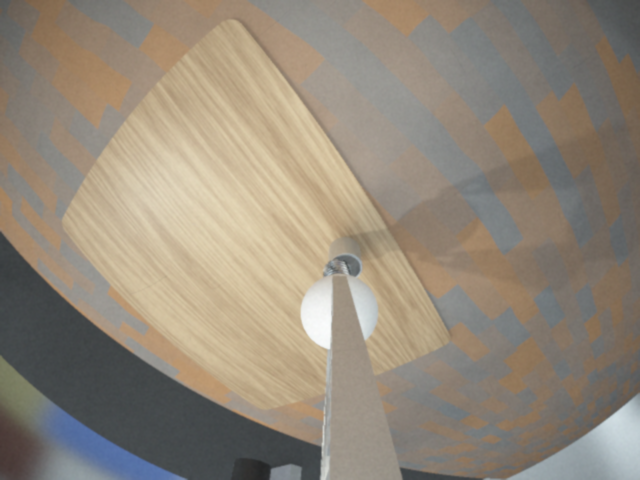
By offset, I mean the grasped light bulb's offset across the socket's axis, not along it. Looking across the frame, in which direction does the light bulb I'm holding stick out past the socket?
To the left.
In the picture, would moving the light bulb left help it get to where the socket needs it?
No
